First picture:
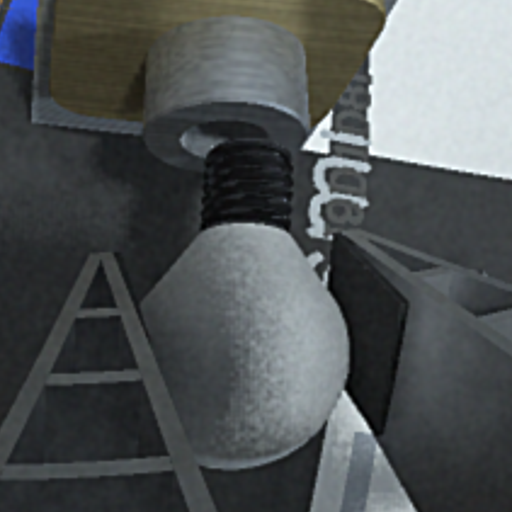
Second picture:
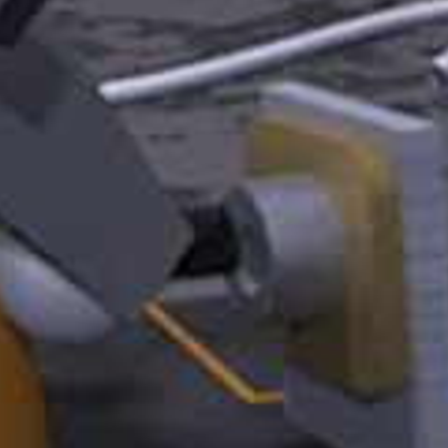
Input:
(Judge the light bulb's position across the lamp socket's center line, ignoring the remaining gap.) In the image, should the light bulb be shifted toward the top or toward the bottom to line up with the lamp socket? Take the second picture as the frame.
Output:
Toward the bottom

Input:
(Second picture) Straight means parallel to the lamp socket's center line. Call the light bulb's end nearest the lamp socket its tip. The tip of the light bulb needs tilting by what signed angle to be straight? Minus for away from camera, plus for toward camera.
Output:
-2°

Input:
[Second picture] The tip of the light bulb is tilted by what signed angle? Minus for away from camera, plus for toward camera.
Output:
+2°

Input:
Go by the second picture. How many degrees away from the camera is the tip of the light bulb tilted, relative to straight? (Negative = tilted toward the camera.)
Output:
-2°

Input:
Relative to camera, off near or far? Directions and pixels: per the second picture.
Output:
Near

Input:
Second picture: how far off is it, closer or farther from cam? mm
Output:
closer, 3 mm
